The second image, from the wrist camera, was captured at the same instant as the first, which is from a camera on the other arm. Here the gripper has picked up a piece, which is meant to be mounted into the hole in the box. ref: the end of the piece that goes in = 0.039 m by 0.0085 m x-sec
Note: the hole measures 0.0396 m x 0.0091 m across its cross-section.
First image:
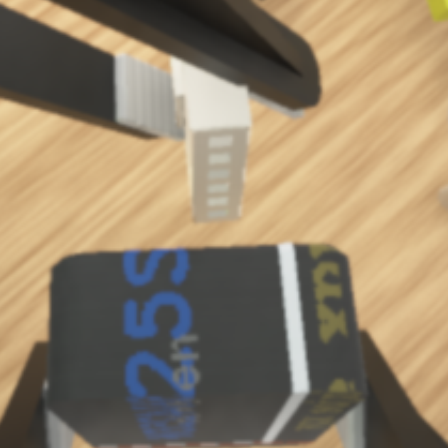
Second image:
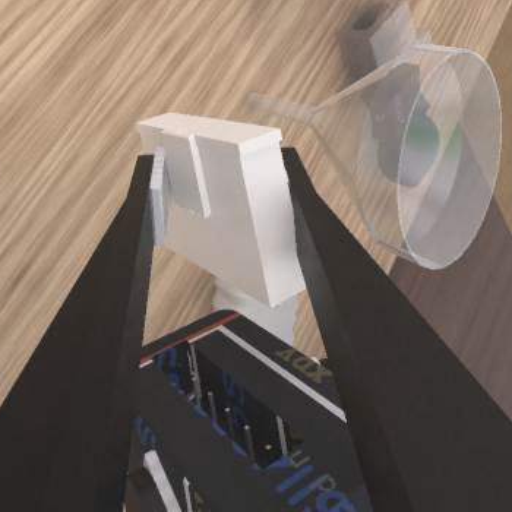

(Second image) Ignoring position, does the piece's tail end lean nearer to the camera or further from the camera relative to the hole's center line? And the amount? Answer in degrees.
Nearer, 1°
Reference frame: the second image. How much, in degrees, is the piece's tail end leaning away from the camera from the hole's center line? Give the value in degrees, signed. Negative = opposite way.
-1
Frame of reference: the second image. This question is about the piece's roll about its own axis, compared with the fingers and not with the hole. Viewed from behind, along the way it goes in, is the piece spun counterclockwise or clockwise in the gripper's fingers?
counterclockwise
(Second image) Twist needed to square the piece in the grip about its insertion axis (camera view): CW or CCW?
CW
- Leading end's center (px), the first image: (218, 181)
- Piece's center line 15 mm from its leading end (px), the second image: (211, 189)
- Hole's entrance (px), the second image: (217, 393)
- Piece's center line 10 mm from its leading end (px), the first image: (212, 124)
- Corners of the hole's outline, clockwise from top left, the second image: (149, 357), (185, 339), (306, 440), (262, 470)
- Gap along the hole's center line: 21 mm
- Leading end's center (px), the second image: (226, 264)
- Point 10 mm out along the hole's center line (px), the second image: (208, 338)
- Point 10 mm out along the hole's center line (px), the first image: (175, 247)
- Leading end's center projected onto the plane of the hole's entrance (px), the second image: (244, 372)
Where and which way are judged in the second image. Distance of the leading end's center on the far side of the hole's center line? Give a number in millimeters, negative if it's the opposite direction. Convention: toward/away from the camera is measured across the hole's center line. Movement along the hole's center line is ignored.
5
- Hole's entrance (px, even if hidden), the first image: (178, 314)
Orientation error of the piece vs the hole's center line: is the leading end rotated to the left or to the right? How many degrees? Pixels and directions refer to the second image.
Right, 2°
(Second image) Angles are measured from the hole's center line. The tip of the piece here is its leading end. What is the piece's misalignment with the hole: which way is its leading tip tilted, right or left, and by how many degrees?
Right, 2 degrees
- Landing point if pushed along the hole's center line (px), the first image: (227, 314)
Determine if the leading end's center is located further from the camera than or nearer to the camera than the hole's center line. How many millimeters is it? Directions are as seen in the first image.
Further, 2 mm
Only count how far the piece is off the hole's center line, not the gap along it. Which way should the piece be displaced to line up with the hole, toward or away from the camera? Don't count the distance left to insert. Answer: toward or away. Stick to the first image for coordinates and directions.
toward
